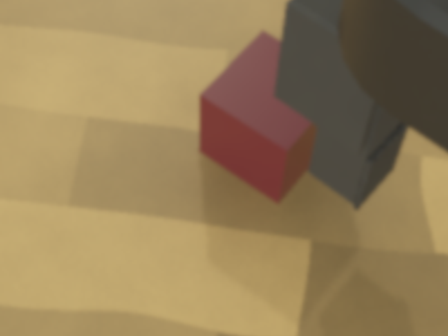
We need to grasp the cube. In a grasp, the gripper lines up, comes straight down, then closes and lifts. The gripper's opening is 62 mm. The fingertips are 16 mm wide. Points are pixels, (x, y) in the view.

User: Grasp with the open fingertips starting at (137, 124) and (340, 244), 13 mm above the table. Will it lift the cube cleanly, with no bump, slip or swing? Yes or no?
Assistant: No
